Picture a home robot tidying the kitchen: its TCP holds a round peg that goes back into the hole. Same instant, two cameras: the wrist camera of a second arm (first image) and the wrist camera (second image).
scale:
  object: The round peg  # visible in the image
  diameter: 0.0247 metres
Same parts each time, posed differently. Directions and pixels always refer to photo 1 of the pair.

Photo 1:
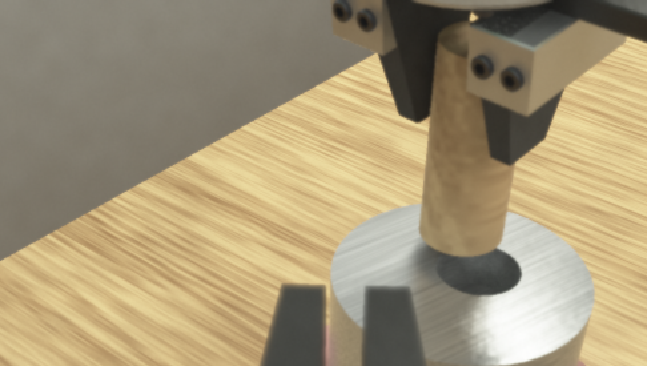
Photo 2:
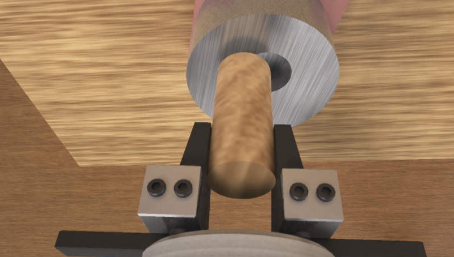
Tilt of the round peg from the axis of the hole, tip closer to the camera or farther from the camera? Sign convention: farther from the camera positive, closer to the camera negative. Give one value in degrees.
0
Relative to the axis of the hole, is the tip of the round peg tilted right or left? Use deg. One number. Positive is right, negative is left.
0
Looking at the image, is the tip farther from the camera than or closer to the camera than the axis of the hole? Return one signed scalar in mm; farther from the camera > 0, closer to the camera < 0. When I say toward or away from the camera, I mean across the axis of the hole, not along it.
9.3
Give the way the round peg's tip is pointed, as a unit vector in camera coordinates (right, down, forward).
[-0.02, 0.76, 0.65]

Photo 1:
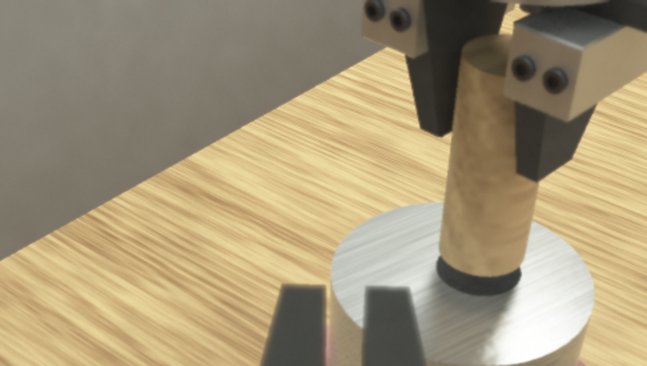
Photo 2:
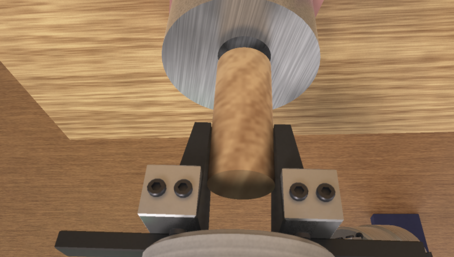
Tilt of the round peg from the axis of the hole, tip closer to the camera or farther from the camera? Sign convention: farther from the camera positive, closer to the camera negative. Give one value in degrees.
0
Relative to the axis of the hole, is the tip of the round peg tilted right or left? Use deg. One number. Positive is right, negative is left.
0
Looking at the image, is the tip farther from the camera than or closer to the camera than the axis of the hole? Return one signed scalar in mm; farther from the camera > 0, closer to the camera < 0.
0.0
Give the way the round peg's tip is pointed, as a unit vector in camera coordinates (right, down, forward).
[-0.02, 0.75, 0.66]

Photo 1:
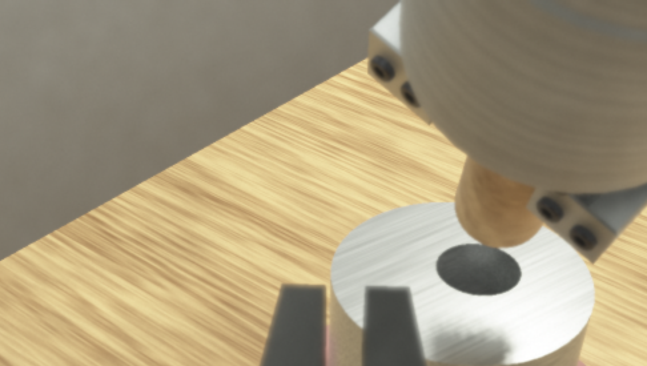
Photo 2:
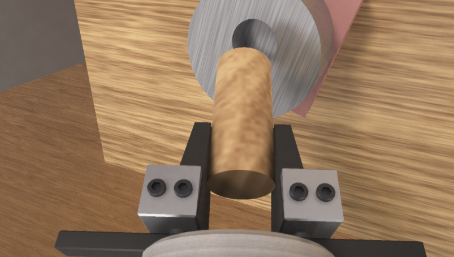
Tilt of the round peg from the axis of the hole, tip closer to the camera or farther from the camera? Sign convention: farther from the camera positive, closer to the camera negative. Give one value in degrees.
34
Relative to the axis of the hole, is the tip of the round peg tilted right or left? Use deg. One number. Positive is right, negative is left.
-5
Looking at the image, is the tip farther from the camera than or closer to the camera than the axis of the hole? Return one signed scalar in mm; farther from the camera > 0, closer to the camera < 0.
-6.5
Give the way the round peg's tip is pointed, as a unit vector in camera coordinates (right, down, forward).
[0.01, 0.25, 0.97]

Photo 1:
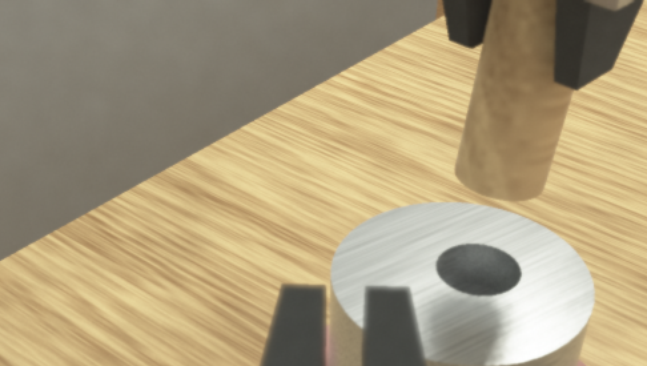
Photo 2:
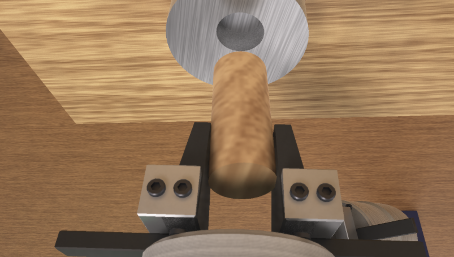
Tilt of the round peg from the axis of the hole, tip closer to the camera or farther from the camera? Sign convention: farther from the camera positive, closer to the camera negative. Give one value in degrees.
-3
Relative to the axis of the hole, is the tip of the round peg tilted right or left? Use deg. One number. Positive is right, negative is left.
-5
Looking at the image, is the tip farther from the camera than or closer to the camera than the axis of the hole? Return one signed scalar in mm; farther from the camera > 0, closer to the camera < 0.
1.5
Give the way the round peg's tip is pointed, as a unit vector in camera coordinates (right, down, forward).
[-0.12, 0.78, 0.62]
